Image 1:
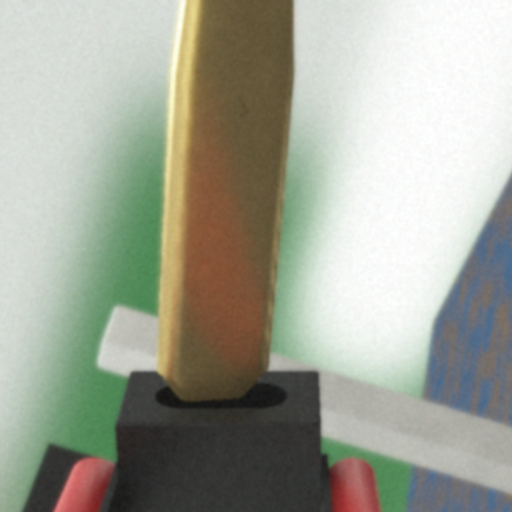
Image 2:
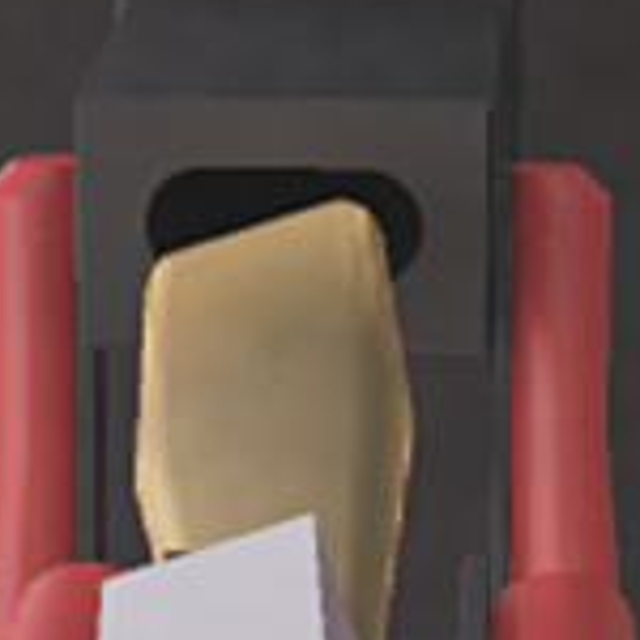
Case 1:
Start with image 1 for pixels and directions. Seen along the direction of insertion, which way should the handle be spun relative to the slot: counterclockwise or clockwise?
It should be spun clockwise.
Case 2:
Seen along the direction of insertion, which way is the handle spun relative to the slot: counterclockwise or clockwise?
It's spun counterclockwise.
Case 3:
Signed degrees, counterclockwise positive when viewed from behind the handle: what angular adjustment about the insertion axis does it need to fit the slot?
-18
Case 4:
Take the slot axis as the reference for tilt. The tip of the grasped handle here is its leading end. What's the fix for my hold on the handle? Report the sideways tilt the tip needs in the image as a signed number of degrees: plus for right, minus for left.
5°
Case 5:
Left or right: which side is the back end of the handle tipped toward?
Right
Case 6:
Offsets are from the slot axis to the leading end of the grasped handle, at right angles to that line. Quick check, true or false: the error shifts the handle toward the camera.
True
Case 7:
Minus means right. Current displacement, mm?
1 mm
